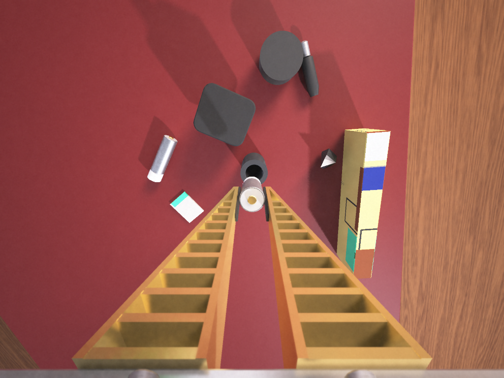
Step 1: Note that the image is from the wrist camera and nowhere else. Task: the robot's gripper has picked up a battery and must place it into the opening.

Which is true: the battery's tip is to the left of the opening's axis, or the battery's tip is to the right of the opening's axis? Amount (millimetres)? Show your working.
Tip at [251, 185], opening at [254, 173]
Gap along the axis ≈ 32.0 mm
Pushed straight in, it lands at [251, 175]
Its miss has a component of 2.2 px to the left
Scale that way ≈ 1.08 px/mm
Offset = 2.2 / 1.08 = 2.0 mm
=> 2.0 mm left

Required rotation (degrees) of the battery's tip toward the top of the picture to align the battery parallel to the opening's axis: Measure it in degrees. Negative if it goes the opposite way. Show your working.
Tip at [251, 185]
50 mm back along its center line: [252, 199]
If it were straight, that would be at [251, 212]
The difference has a component of 12.5 px toward the top of the picture
At about 1.66 px/mm, that's 12.5 / 1.66 = 7.5 mm
Its tail end leans asin(7.5 / 50) = 9° that way, so its tip points toward the bottom of the picture
=> 9

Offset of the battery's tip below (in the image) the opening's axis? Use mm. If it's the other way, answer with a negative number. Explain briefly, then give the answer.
Tip at [251, 185], opening at [254, 173]
Gap along the axis ≈ 32.0 mm
Pushed straight in, it lands at [251, 175]
Its miss has a component of 1.8 px toward the bottom of the picture
Scale that way ≈ 1.05 px/mm
Offset = 1.8 / 1.05 = 1.7 mm
=> 1.7

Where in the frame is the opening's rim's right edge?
[262, 173]

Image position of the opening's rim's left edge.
[245, 173]

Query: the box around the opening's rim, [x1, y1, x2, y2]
[245, 164, 262, 181]

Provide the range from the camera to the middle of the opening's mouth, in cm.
19.6 cm

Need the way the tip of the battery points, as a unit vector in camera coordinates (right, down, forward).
[0.00, -0.17, 0.99]
